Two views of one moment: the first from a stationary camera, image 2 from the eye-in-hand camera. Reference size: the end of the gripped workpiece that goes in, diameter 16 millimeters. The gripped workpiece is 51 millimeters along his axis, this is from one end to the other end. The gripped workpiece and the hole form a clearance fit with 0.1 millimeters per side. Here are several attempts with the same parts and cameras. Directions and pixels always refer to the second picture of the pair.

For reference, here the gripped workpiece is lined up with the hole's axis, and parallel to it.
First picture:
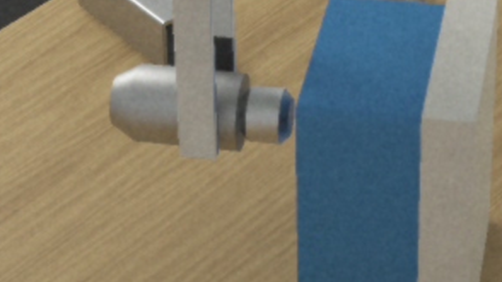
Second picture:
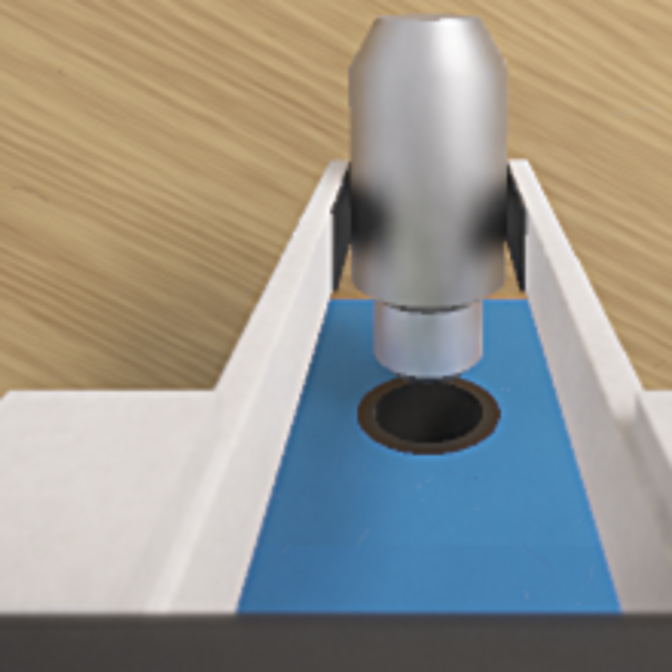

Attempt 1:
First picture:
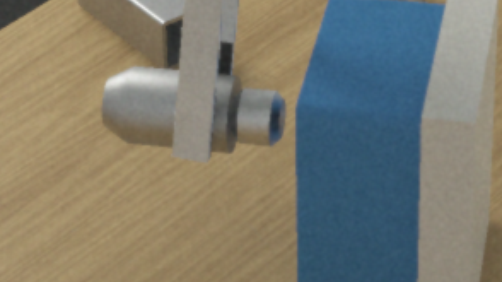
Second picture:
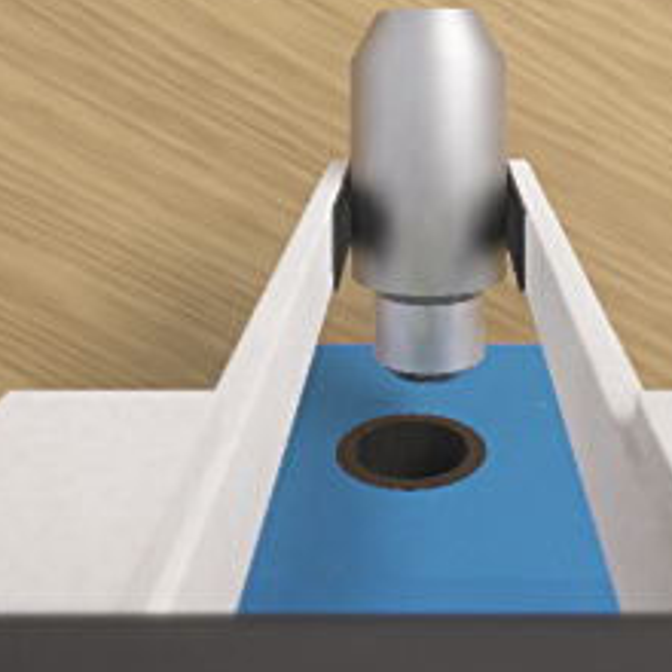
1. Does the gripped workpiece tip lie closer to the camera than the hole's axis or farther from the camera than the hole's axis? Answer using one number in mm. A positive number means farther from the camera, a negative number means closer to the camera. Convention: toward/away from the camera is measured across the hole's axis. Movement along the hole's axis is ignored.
+3
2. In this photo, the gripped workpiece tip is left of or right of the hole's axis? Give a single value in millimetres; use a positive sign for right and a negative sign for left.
+2
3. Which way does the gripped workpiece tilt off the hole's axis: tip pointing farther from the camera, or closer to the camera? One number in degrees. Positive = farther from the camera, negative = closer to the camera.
0.0
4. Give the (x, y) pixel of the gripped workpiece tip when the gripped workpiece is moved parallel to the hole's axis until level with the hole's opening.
(428, 438)
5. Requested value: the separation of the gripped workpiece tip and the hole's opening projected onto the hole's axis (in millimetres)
10

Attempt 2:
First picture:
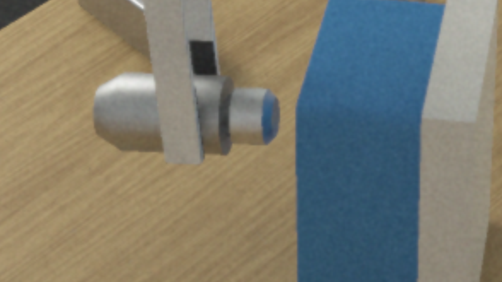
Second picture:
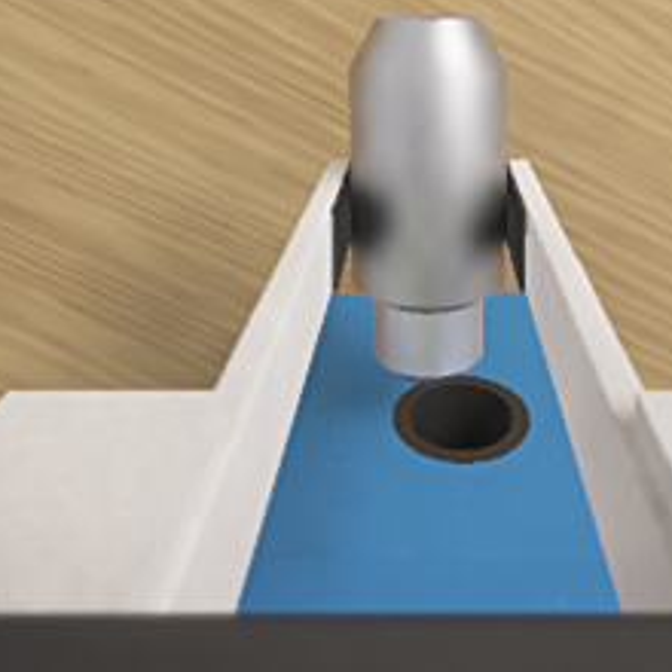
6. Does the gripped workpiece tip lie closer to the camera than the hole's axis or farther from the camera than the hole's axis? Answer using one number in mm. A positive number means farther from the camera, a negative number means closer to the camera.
-3
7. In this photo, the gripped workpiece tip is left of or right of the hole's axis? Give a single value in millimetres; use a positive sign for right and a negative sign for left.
-5
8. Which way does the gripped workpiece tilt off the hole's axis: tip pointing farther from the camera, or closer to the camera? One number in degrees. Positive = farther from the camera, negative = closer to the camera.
-4.2
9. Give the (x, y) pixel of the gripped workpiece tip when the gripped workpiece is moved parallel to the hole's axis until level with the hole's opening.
(428, 428)
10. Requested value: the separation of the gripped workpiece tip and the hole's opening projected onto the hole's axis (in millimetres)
11

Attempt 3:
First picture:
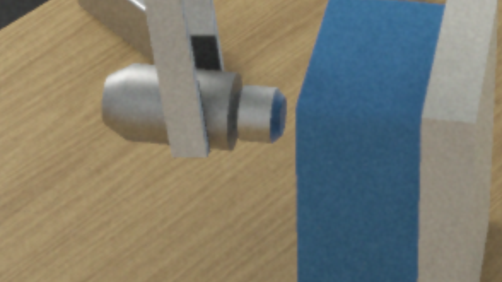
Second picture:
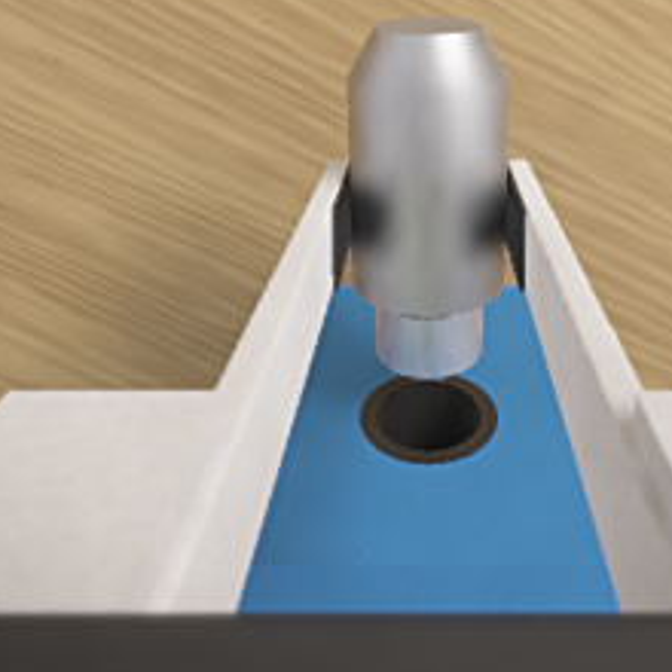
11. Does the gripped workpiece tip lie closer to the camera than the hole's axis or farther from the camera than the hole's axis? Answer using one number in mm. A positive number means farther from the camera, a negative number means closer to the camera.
0
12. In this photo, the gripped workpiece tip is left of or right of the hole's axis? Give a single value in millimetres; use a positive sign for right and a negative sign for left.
0
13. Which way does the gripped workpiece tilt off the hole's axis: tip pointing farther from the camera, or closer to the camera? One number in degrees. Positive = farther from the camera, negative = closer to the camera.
-0.1
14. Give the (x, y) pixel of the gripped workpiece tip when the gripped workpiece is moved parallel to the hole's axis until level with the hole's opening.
(428, 414)
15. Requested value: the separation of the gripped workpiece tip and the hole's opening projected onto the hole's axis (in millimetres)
10
